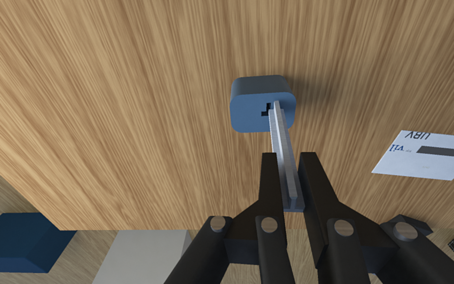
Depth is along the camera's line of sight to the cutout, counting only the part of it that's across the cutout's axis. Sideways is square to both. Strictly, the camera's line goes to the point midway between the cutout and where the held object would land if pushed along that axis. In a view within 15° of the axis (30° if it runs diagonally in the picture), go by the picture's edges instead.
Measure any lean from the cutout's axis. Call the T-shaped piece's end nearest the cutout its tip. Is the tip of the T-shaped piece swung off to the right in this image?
Yes.
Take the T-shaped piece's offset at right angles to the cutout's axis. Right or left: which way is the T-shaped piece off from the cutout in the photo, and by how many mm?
Right, 5.3 mm
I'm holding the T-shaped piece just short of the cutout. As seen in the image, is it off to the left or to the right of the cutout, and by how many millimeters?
To the right, 5.3 mm
